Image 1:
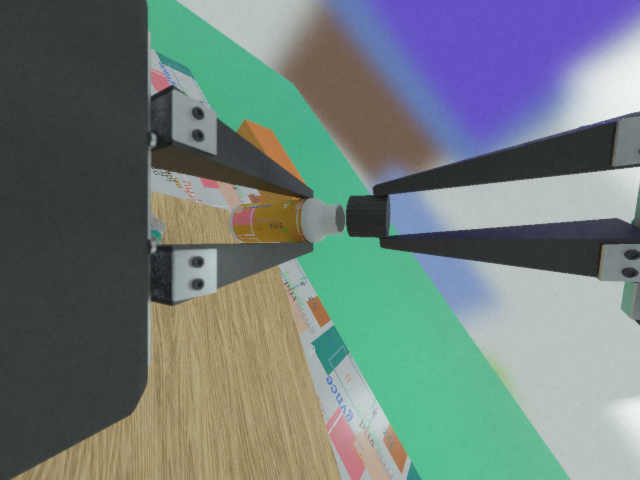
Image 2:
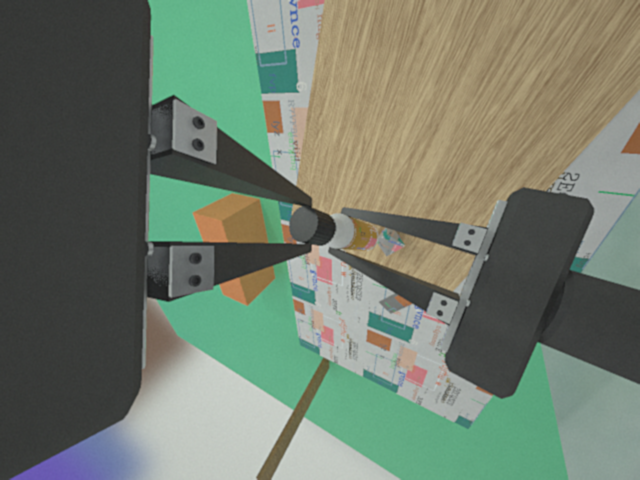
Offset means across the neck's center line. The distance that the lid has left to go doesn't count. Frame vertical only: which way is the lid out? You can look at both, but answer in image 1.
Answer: Toward the top
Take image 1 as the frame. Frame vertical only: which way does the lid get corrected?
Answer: Toward the bottom
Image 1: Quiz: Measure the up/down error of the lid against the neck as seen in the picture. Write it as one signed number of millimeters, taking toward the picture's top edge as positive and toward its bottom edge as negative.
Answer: +1.7 mm
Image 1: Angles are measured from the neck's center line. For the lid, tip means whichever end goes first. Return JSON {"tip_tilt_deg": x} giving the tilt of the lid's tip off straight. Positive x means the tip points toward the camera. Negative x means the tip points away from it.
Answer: {"tip_tilt_deg": 4}
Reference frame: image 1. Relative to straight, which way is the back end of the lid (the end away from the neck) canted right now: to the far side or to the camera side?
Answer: Far side
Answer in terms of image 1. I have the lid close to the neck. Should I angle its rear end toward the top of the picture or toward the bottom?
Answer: Top
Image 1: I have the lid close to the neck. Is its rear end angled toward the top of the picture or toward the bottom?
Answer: Bottom
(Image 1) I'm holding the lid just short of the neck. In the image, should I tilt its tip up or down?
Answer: Down
